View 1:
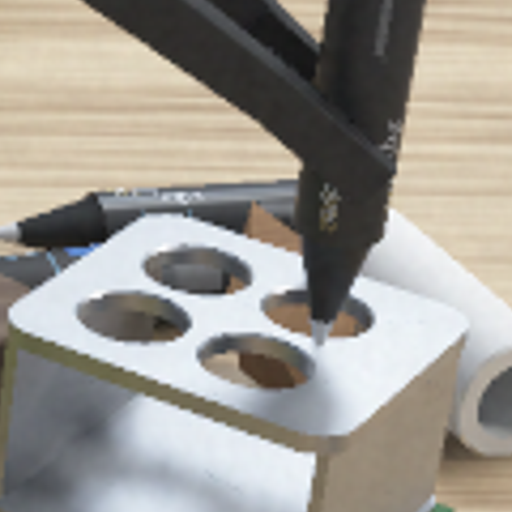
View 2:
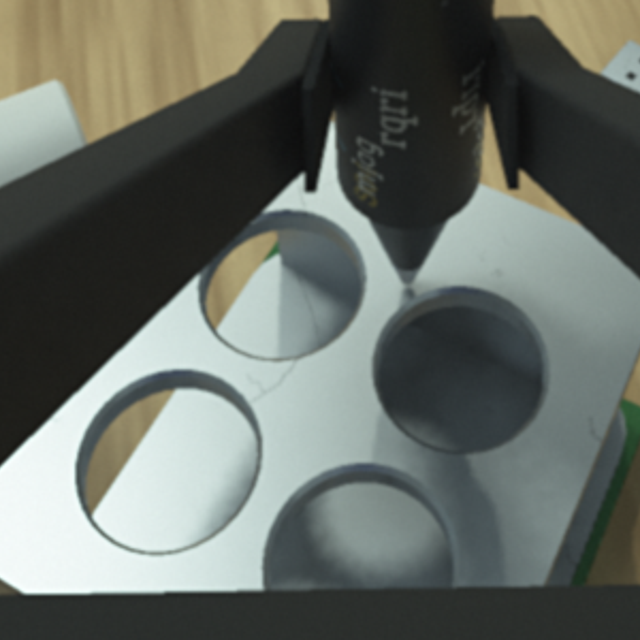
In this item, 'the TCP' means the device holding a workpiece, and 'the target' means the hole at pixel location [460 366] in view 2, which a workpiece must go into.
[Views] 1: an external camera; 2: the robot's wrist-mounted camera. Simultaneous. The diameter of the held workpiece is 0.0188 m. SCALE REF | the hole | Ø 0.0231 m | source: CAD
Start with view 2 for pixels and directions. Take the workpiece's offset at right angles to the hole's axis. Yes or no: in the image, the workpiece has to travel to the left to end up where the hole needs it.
No
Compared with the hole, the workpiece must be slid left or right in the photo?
Right
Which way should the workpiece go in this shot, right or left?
It should go right.
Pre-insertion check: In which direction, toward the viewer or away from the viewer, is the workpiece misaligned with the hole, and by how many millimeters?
Away from the viewer, 12 mm
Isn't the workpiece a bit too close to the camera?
No
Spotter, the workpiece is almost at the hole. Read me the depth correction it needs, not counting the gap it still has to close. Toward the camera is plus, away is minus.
+12 mm
